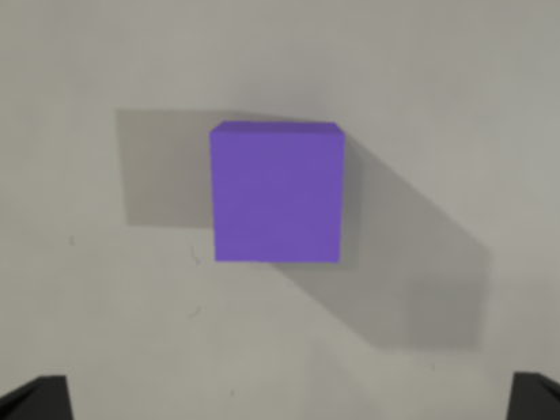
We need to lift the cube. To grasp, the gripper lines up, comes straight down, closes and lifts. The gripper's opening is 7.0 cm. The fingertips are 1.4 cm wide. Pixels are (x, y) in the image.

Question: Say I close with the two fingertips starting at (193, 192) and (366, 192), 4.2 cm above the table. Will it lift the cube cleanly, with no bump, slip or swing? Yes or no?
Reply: Yes
